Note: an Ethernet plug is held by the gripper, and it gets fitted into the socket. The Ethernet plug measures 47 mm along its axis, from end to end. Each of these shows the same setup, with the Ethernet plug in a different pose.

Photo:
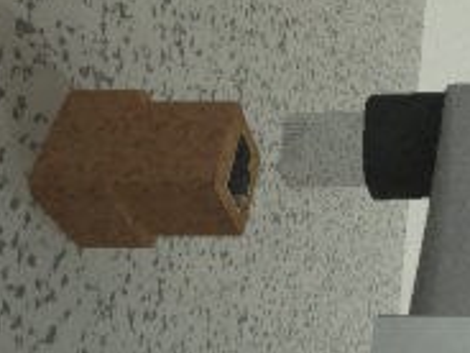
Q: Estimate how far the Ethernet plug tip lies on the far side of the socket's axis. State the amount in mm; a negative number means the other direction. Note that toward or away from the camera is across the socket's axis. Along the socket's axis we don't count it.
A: 2.6

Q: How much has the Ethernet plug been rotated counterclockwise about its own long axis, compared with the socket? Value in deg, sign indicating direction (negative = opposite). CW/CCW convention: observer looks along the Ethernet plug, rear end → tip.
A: 7

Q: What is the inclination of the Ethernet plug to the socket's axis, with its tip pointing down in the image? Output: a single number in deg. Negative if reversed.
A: 2

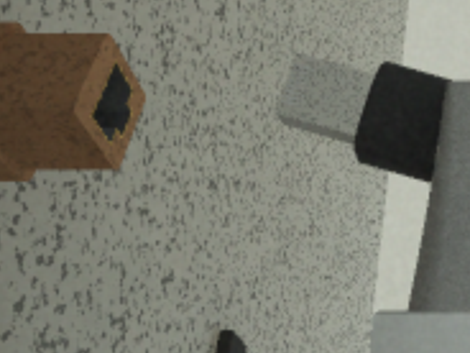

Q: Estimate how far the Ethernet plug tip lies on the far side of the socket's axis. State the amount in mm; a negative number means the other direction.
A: 3.2

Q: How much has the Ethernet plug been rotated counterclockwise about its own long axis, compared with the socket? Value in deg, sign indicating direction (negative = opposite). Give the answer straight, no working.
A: 21

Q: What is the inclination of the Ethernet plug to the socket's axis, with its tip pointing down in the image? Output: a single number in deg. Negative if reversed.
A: -16

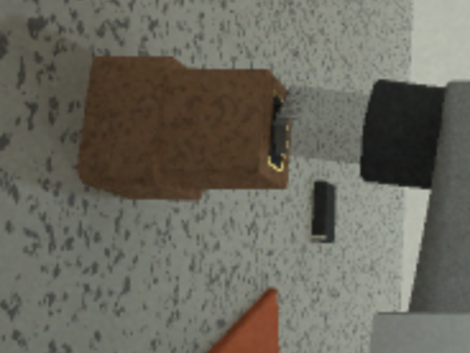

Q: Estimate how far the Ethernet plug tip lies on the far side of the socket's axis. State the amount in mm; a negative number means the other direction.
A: -0.2

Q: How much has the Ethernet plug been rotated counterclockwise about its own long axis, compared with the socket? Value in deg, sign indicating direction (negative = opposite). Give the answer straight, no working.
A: -38

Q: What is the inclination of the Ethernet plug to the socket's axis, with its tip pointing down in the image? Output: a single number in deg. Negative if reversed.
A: -7

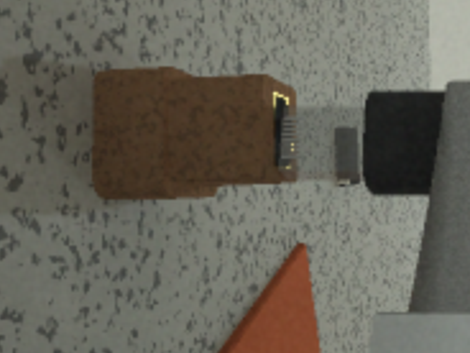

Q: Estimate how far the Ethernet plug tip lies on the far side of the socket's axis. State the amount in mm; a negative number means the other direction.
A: -0.3

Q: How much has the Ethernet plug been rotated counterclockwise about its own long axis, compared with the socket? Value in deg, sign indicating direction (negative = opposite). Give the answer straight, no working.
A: -13

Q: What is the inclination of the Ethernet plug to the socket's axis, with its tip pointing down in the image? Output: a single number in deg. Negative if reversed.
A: -3

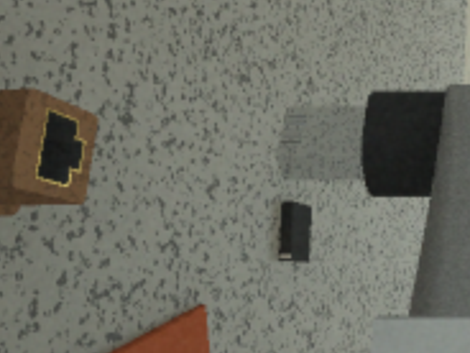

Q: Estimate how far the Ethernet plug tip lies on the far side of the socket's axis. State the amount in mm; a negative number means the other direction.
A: 4.1

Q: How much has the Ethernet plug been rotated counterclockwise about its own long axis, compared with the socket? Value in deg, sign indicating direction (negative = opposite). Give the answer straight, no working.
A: -26

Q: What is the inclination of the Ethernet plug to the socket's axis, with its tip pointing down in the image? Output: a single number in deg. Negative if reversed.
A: -3

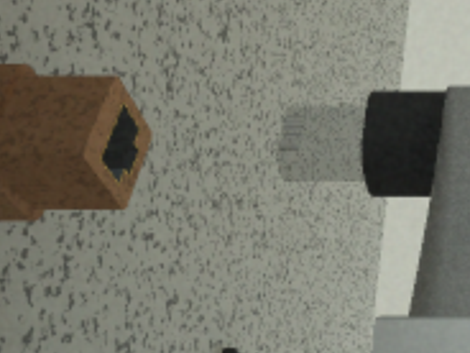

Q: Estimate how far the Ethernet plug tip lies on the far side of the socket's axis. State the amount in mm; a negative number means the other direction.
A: 0.0

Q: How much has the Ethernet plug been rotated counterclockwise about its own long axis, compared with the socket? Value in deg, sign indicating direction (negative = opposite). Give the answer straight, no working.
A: 0

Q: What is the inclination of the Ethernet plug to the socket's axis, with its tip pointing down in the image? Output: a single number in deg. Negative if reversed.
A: 0

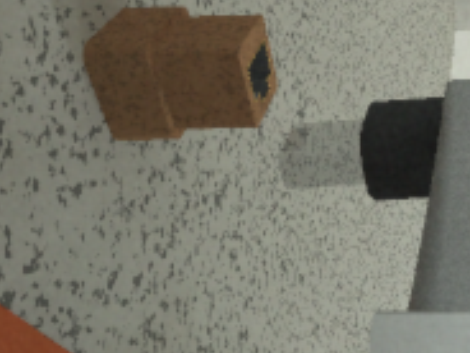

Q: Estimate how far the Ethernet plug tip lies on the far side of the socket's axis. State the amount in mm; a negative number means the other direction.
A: -16.4

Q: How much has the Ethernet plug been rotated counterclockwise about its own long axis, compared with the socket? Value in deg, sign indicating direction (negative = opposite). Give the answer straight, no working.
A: -3

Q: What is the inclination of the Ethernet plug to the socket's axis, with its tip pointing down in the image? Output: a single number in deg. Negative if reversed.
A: 2

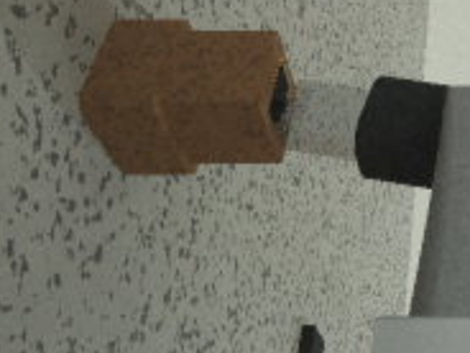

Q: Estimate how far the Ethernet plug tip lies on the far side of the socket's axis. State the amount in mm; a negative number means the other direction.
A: 3.1

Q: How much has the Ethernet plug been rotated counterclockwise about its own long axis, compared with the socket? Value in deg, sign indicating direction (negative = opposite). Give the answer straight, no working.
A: 0

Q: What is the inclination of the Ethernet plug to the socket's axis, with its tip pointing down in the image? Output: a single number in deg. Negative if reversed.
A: -9
